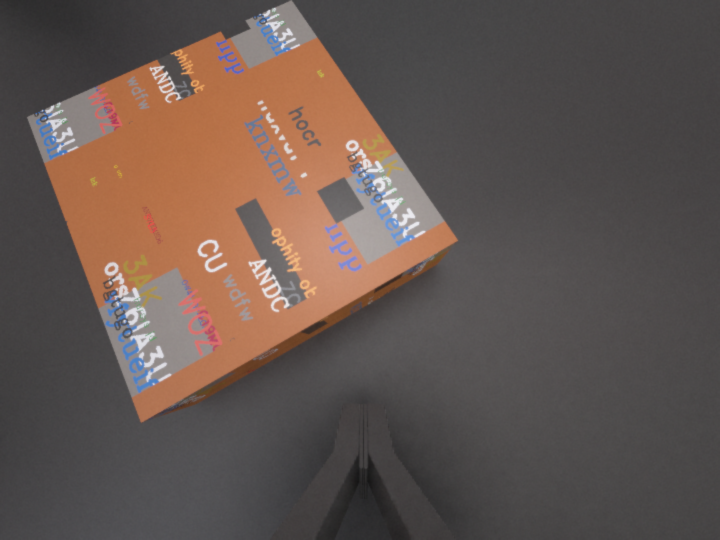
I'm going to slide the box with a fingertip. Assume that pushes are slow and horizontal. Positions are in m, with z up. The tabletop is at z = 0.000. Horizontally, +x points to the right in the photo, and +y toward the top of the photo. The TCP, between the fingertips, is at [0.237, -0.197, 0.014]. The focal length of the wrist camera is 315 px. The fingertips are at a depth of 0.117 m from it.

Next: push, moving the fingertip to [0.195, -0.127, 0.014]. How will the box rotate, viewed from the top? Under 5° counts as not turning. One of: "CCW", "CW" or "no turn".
no turn

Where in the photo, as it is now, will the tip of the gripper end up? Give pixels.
[266, 239]

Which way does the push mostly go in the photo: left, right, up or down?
up
